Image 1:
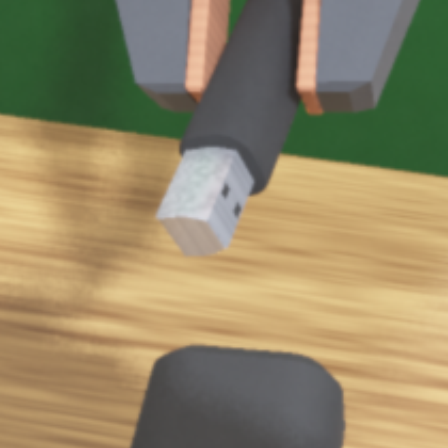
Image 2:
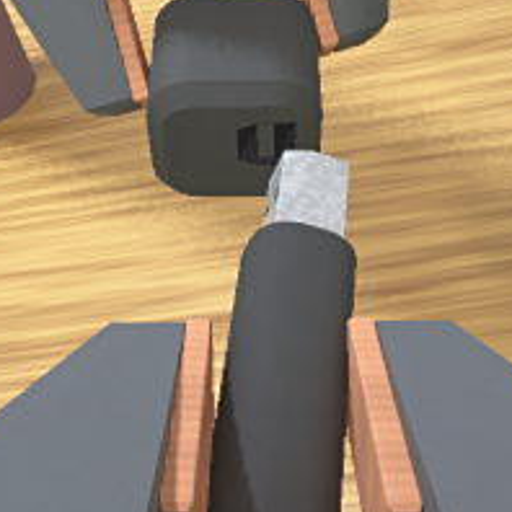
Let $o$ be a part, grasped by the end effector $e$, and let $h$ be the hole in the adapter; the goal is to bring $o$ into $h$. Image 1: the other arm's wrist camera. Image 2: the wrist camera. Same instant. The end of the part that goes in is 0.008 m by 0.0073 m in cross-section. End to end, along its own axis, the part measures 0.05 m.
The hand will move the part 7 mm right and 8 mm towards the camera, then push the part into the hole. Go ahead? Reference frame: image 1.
Not yet. That move goes the wrong way. Swing the part's rear end 7 deg left and 2 deg away from the camera, pivoting on its tip. Turn it 17 deg counterclockwise, as seen from its rear end. Move the part 7 mm right and 8 mm away from the camera. Then push it straight in.
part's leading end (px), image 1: [193, 236]
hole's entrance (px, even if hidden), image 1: [219, 374]
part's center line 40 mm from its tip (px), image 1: [280, 33]
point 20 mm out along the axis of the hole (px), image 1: [247, 251]
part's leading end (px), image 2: [307, 173]
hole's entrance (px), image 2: [266, 144]
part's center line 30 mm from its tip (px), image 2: [280, 407]
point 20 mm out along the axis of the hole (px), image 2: [268, 266]
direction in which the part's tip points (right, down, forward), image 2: [0.15, -0.77, 0.62]
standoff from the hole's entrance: 14 mm
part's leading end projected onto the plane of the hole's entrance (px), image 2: [302, 88]
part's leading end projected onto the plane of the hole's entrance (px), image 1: [168, 329]
